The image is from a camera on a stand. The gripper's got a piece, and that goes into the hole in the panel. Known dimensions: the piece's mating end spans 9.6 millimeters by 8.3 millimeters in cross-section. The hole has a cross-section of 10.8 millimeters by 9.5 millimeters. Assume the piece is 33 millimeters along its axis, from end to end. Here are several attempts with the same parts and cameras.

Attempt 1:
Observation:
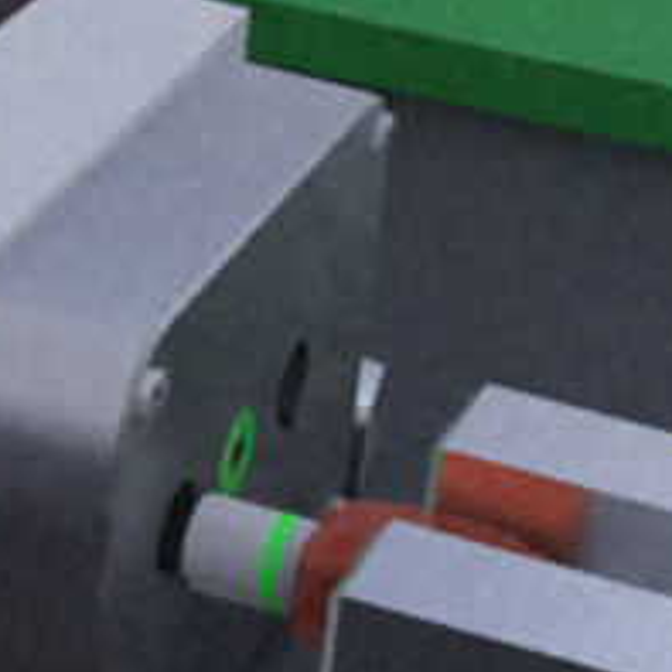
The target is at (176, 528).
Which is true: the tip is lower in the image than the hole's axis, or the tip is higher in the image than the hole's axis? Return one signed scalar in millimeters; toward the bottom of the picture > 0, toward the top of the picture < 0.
0

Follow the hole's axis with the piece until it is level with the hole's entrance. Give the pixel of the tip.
(176, 528)

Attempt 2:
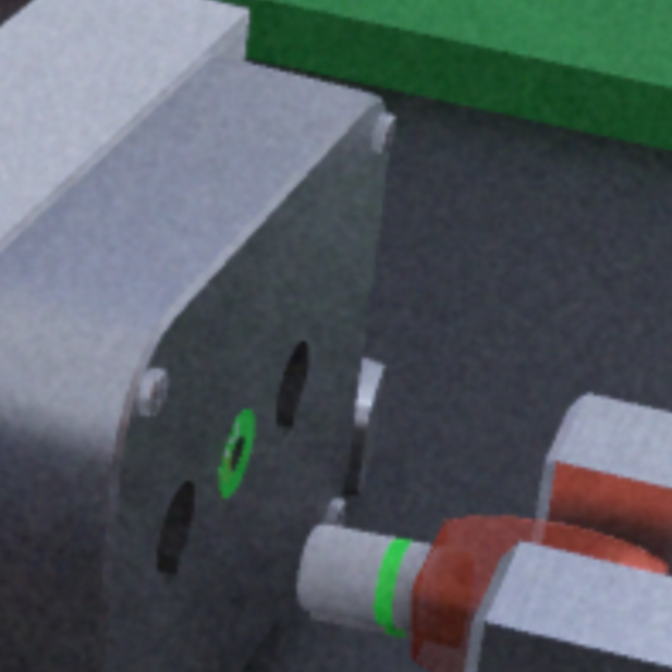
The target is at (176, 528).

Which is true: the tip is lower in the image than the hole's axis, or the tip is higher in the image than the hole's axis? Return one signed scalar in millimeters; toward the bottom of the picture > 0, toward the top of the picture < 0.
0

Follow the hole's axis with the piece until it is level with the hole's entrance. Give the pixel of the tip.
(176, 528)

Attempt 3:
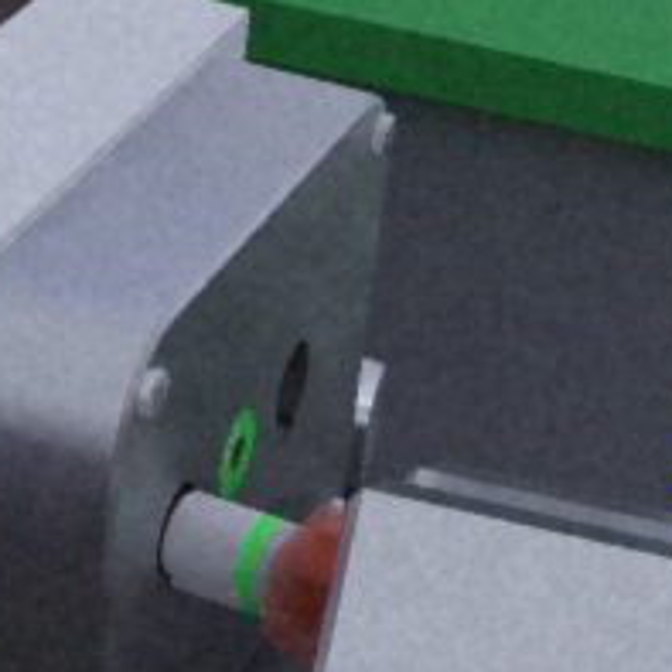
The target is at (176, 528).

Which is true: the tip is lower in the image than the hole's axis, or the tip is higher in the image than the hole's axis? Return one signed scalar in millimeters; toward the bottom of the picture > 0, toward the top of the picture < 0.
0

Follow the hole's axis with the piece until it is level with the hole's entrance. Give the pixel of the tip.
(176, 530)

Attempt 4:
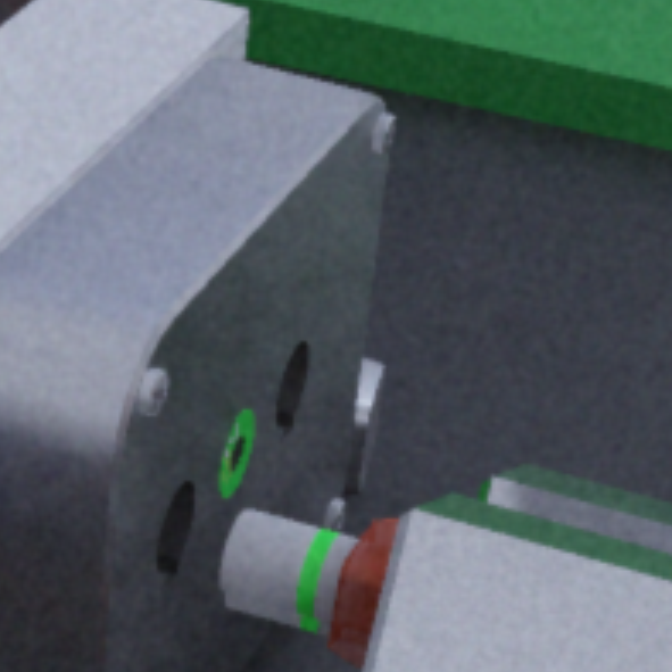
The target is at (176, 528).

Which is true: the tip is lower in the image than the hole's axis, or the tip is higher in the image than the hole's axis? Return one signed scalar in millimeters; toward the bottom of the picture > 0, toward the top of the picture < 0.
1

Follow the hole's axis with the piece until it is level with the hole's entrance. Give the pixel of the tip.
(169, 532)

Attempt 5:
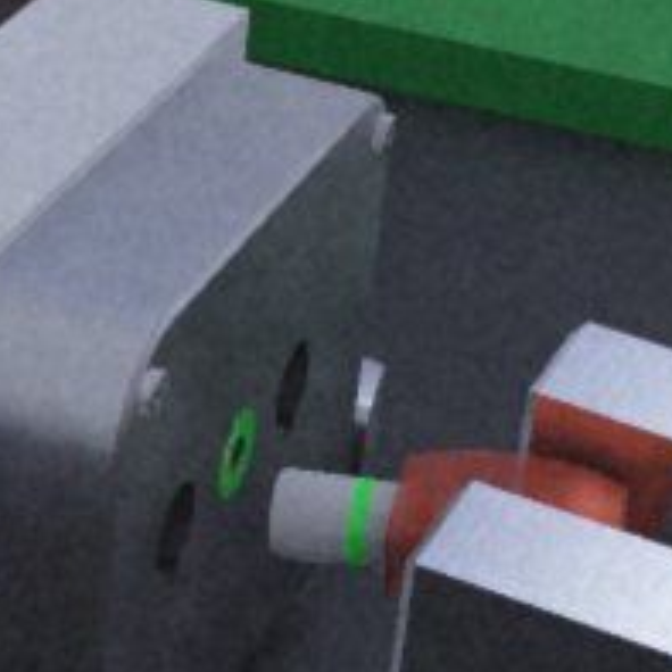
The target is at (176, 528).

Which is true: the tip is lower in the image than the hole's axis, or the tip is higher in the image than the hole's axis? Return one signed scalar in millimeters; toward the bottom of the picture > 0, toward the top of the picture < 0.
-4

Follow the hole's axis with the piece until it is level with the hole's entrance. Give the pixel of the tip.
(206, 490)

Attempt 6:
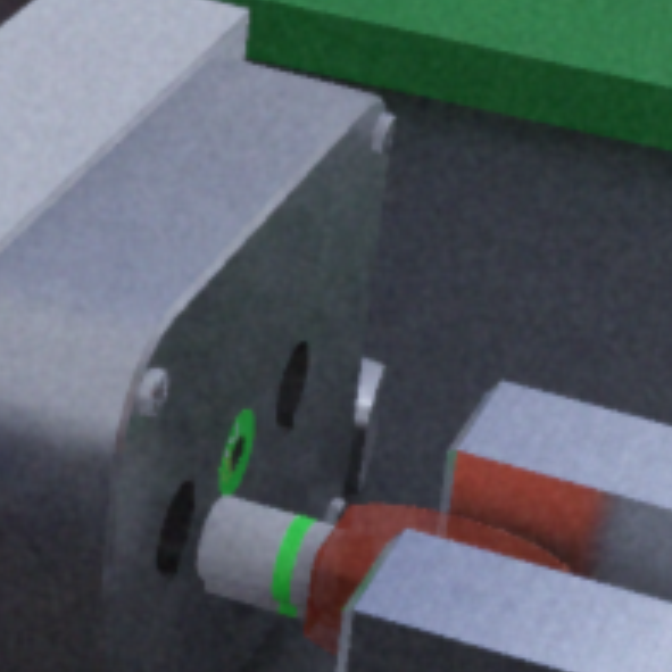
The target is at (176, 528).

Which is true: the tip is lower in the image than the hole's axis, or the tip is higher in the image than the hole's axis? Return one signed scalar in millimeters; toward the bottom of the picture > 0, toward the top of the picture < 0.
0

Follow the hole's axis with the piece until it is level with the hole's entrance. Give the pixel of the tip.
(176, 526)

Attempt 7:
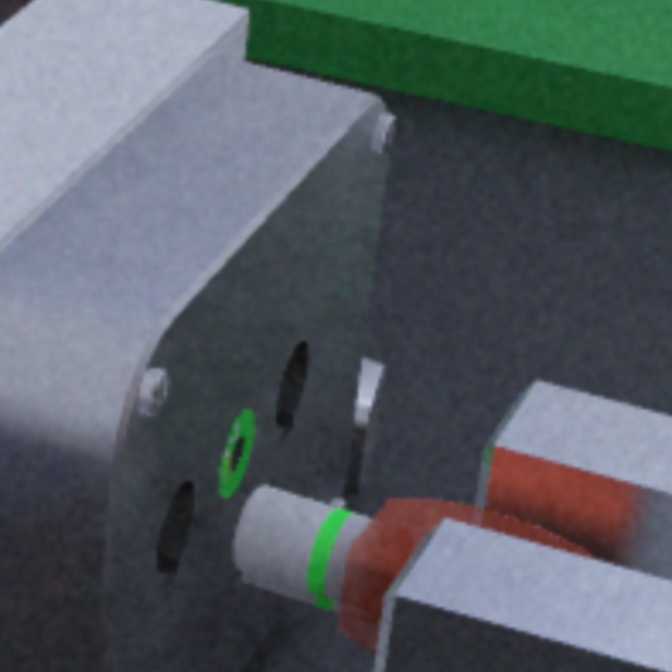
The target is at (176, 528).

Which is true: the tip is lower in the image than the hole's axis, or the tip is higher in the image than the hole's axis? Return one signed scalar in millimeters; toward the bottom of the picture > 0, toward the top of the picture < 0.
-2

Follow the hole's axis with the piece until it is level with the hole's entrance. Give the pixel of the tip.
(177, 506)
